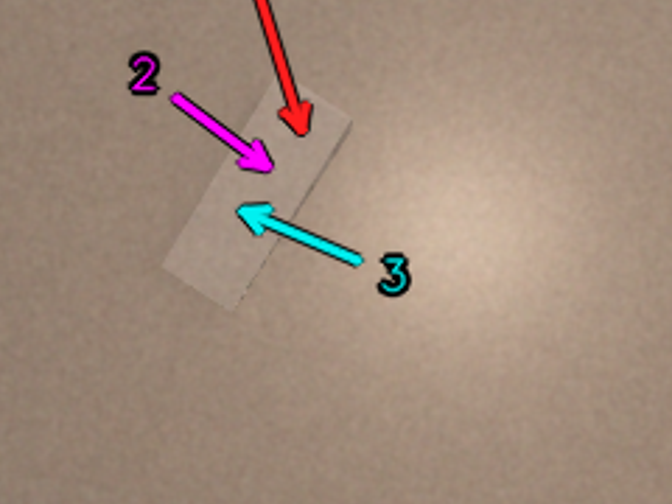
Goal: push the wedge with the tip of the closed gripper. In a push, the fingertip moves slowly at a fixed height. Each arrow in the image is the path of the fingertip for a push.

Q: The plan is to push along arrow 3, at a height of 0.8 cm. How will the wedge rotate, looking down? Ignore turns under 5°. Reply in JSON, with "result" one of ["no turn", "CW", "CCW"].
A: {"result": "CW"}
